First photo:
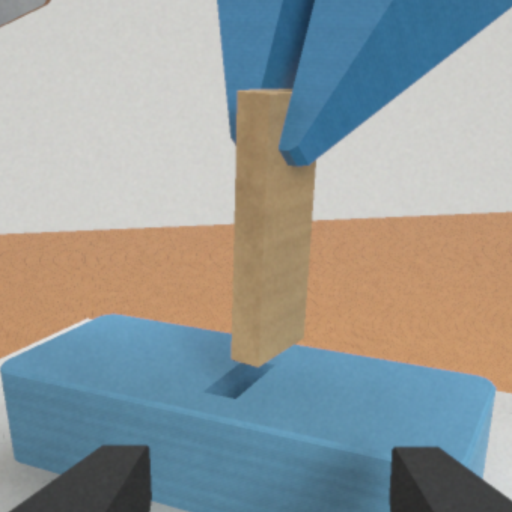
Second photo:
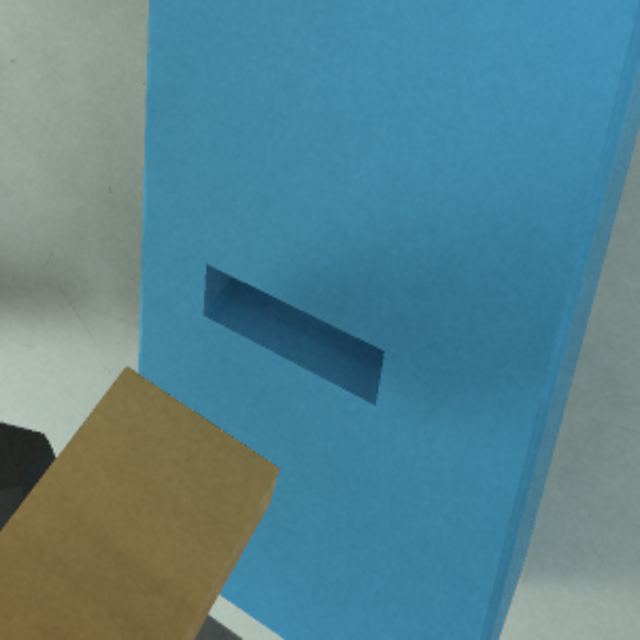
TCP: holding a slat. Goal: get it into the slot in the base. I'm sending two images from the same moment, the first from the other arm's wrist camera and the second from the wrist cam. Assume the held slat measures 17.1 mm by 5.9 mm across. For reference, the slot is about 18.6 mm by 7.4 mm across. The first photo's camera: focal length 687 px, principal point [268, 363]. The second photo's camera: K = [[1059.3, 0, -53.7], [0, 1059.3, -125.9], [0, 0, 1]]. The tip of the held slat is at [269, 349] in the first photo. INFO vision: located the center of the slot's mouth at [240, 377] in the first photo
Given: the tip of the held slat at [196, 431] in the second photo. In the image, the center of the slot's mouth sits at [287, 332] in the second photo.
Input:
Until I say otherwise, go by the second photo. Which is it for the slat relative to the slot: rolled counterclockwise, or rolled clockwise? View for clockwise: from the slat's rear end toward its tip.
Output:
clockwise
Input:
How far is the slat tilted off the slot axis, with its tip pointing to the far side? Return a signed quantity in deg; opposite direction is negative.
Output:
-2.4
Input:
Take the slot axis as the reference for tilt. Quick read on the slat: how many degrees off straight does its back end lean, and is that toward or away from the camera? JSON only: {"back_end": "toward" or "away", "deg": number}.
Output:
{"back_end": "away", "deg": 2.4}
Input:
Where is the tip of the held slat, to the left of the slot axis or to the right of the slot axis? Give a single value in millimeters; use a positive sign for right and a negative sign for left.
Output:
-1.9
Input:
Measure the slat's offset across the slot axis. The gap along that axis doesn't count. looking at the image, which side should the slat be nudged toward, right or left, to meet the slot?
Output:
right
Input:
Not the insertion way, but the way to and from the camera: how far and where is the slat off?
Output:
9.6 mm too far from the camera
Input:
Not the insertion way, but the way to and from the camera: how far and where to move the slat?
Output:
9.6 mm closer to the camera
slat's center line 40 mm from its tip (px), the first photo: [279, 127]
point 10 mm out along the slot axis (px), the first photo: [240, 332]
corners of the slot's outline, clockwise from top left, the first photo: [202, 392], [244, 359], [275, 364], [235, 399]
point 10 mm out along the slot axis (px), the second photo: [243, 399]
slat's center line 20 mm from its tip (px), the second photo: [89, 595]
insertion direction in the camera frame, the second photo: [0.64, -0.35, 0.68]
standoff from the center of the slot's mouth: 9.5 mm
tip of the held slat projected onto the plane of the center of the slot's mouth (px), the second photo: [239, 368]
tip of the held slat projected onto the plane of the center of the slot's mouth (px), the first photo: [268, 394]
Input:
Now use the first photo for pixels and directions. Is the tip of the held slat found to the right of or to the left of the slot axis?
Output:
right
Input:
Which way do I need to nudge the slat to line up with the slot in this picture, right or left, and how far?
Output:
Left, 5.6 mm
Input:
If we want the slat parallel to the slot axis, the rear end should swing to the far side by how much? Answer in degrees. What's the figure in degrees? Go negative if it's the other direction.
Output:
1.2
